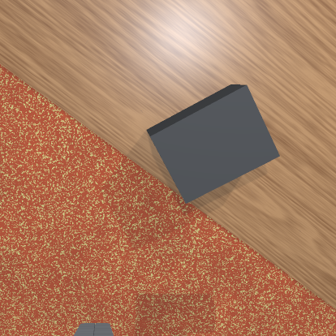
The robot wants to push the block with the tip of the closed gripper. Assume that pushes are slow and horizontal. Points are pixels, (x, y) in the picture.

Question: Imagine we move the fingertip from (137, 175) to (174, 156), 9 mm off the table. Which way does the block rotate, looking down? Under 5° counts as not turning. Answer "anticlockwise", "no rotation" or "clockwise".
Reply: no rotation
